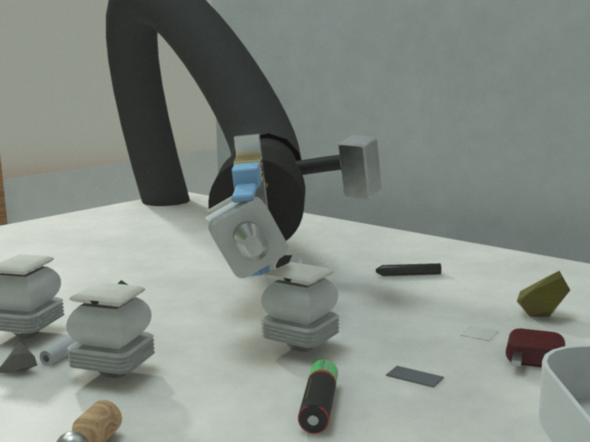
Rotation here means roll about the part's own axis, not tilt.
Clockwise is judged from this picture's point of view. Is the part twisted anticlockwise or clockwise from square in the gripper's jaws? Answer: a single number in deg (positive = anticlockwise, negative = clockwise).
21
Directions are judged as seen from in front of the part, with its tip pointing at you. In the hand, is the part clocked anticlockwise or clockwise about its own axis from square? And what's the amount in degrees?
21° anticlockwise
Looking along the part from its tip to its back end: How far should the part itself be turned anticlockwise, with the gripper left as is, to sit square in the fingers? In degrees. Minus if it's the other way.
-21
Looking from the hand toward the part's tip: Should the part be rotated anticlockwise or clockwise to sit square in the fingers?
anticlockwise
